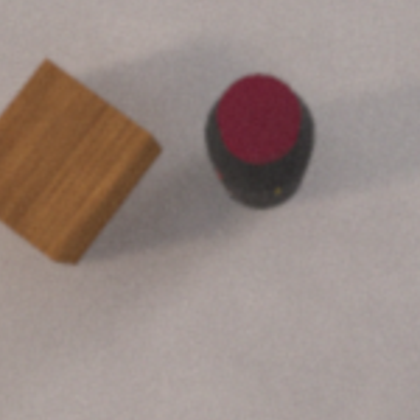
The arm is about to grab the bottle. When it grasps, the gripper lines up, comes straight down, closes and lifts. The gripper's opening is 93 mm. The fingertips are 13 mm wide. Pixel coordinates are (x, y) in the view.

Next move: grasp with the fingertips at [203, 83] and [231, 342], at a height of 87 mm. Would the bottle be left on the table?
Yes.
